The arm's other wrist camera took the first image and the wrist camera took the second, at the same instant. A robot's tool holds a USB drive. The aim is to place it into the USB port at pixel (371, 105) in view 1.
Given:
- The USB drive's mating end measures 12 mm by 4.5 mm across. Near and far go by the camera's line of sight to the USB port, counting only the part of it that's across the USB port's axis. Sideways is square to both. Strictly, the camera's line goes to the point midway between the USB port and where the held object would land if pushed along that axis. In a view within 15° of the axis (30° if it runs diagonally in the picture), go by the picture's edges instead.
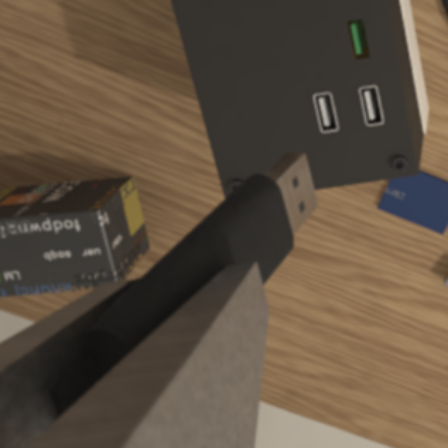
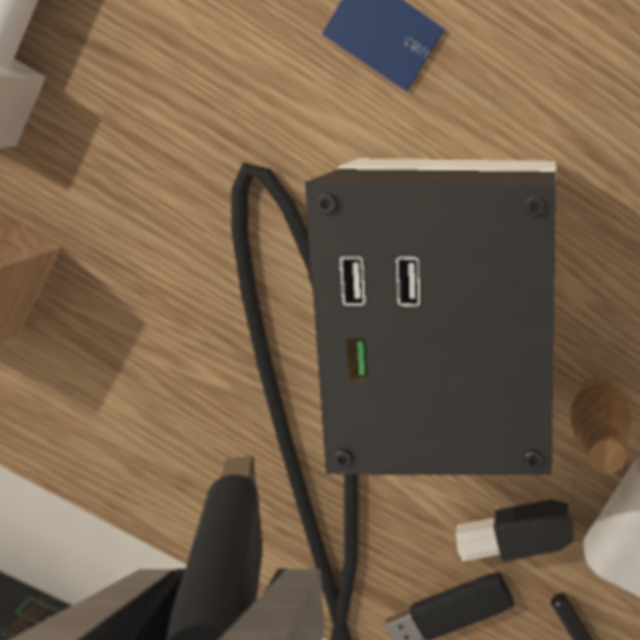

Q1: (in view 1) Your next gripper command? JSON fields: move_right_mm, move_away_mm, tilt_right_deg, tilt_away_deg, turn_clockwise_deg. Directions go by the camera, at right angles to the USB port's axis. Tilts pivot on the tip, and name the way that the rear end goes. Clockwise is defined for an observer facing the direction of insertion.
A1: {"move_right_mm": 8.7, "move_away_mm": 13.6, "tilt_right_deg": 12, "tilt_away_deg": -11, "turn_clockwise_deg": 0}
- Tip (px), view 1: (302, 179)
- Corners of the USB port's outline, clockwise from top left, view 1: (360, 88), (375, 86), (382, 122), (367, 124)
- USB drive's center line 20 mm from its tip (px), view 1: (246, 240)
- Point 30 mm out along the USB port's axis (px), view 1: (358, 143)
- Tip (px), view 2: (242, 488)
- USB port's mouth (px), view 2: (352, 281)
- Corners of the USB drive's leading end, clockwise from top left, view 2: (225, 457), (253, 454), (259, 518), (231, 522)
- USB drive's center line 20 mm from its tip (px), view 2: (230, 548)
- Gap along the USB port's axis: 83 mm
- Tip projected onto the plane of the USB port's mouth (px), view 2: (356, 338)
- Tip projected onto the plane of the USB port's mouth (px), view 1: (361, 58)
